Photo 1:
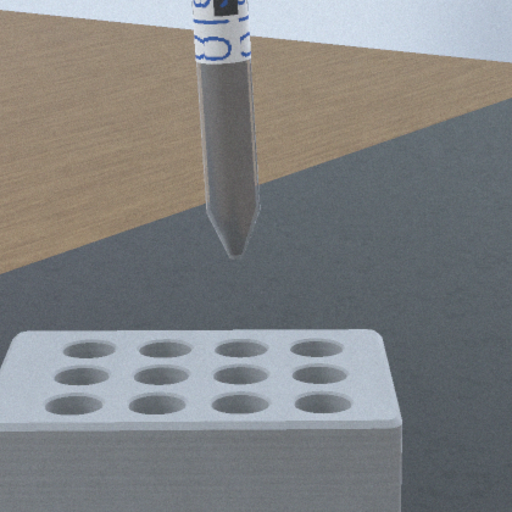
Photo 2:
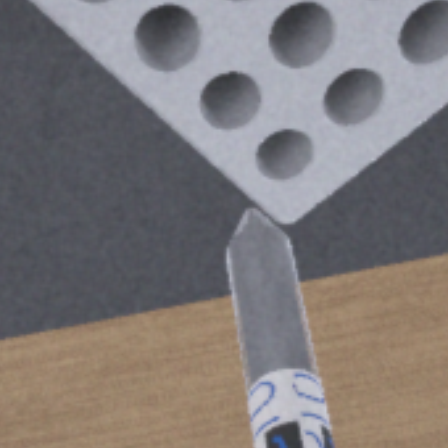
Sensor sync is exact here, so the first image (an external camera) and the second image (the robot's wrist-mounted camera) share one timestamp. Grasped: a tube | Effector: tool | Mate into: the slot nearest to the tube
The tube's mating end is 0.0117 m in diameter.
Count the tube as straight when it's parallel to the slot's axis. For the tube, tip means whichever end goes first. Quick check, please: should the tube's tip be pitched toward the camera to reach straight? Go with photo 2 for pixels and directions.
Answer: Yes

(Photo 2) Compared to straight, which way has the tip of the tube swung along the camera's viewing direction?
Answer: Away from the camera

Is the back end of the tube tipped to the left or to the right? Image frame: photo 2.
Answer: left
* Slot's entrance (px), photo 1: (240, 402)
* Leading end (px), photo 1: (236, 257)
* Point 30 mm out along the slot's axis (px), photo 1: (239, 273)
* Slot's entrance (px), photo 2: (230, 103)
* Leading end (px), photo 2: (251, 214)
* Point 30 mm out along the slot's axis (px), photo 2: (253, 201)
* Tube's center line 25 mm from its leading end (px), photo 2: (269, 310)
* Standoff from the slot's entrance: 33.8 mm
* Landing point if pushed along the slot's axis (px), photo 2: (225, 103)
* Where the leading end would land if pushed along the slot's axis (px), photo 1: (236, 403)

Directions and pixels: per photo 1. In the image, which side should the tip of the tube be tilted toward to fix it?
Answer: Left

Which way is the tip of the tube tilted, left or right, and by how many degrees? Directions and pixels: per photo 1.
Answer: Right, 3 degrees

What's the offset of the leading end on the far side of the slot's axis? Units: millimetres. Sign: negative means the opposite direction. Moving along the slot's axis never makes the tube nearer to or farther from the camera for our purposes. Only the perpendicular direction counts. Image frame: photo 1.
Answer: -0.7
